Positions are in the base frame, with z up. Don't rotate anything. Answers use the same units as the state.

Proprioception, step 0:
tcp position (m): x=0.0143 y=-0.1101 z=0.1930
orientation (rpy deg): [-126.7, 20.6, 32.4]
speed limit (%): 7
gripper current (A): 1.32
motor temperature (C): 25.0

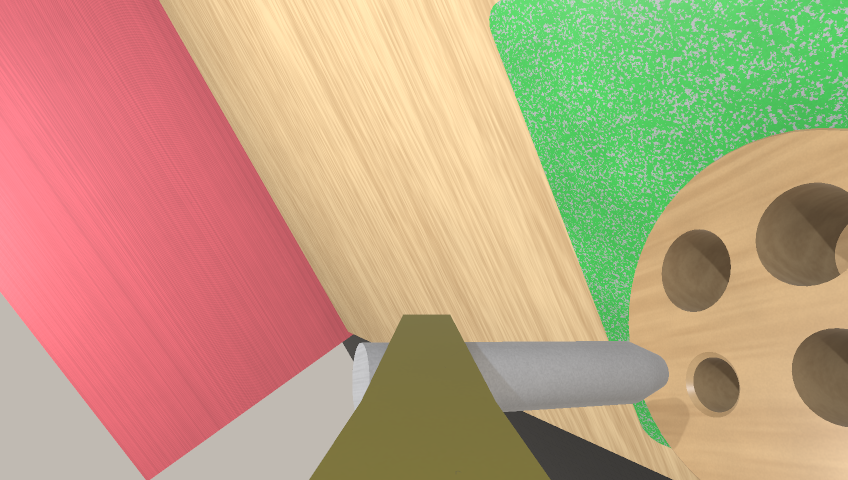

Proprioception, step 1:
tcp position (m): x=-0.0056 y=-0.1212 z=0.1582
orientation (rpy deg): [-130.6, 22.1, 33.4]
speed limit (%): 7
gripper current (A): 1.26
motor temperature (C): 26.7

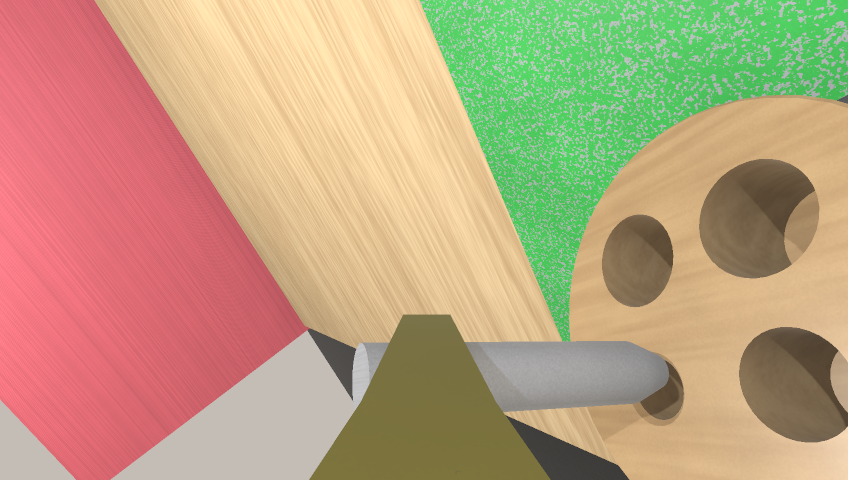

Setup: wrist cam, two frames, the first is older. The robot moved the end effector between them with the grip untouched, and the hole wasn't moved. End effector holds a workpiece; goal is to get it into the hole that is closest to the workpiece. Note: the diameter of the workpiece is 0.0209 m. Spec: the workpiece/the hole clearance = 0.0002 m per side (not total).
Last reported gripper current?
1.26 A
